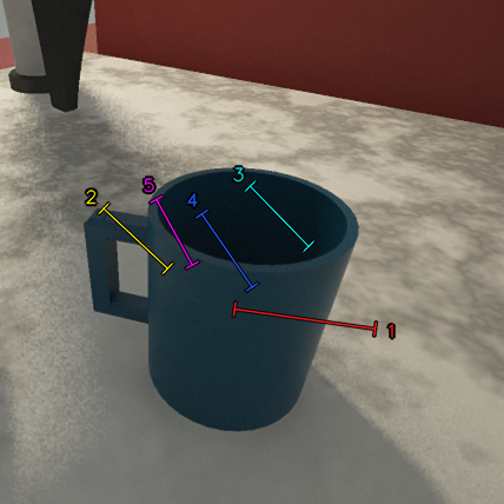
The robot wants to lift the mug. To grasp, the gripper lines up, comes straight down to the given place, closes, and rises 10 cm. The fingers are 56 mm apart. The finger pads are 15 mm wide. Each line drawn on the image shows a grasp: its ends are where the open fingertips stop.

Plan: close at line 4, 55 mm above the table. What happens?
It's held firmly, and lifts cleanly.
